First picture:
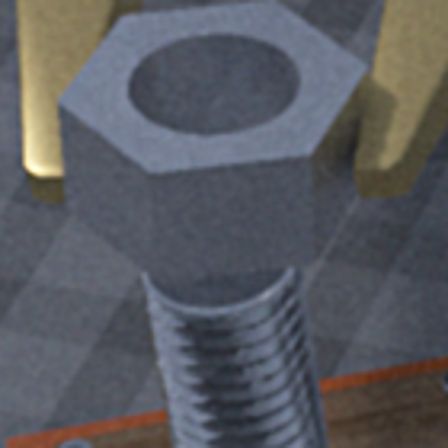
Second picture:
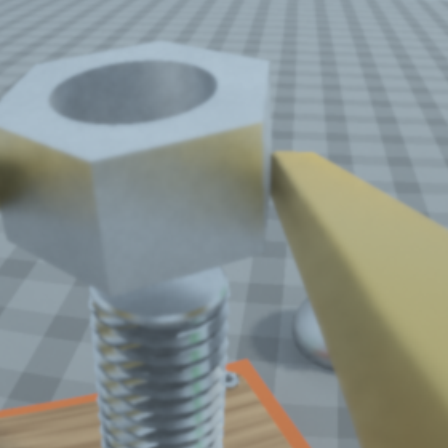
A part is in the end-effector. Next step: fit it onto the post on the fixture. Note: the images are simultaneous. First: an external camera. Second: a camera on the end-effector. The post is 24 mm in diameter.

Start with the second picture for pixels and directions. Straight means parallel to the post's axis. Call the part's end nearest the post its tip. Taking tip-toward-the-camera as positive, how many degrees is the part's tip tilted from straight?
-4 degrees
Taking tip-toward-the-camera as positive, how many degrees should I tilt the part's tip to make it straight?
4 degrees
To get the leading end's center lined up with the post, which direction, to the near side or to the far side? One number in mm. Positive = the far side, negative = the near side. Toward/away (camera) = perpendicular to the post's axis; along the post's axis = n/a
0.1
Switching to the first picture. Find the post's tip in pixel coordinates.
(219, 257)
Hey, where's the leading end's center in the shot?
(220, 193)
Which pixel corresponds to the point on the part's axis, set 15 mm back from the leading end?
(216, 113)
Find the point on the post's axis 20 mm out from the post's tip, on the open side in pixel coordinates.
(202, 159)
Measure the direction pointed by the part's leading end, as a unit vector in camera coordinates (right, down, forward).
[-0.09, 0.82, 0.57]
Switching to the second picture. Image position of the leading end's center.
(145, 209)
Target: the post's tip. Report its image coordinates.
(158, 278)
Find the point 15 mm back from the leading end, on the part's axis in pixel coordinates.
(136, 122)
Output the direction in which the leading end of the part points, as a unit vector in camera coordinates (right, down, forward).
[0.09, 0.93, 0.36]
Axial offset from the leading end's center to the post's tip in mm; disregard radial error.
13.1 mm
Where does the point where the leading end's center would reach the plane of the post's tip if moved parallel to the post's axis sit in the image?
(147, 278)
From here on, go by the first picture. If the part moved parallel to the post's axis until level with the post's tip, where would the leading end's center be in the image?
(231, 257)
